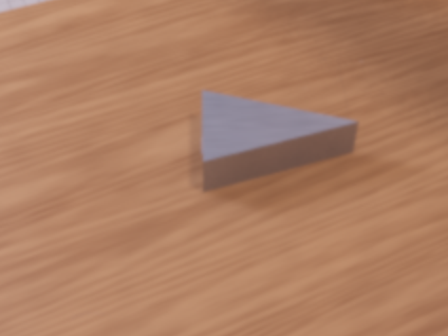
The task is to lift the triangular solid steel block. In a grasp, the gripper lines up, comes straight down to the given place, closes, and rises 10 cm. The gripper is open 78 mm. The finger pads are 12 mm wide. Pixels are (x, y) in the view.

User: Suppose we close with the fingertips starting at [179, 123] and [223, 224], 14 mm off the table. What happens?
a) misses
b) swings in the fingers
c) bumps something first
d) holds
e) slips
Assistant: e
